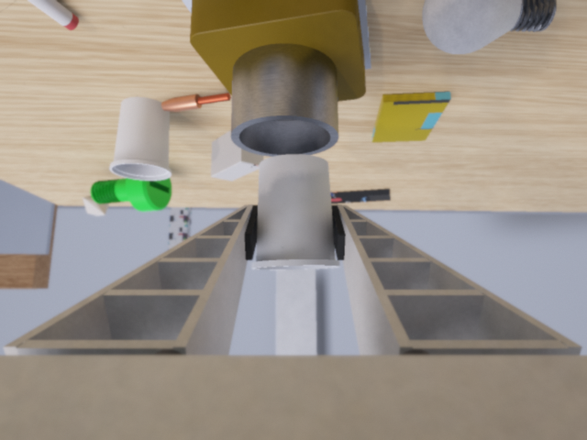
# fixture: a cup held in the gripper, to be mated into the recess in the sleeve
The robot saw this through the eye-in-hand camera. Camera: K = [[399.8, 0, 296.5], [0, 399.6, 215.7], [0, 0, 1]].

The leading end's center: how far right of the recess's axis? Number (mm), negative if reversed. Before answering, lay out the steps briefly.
Leading end at (293, 165), recess at (285, 139)
Gap along the axis ≈ 10.1 mm
Pushed straight in, it lands at (293, 140)
Its miss has a component of 8.8 px right
Scale that way ≈ 2.63 px/mm
Offset = 8.8 / 2.63 = 3.3 mm
So: +3.3
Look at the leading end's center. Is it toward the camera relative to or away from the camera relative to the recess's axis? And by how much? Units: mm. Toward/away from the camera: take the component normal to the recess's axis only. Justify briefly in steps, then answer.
Leading end at (293, 165), recess at (285, 139)
Gap along the axis ≈ 10.1 mm
Pushed straight in, it lands at (293, 140)
Its miss has a component of 0.8 px away from the camera
Scale that way ≈ 1.01 px/mm
Offset = 0.8 / 1.01 = 0.8 mm
So: 0.8 mm away
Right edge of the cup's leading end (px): (328, 164)
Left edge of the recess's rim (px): (239, 139)
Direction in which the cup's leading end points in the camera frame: [-0.02, -0.99, 0.17]
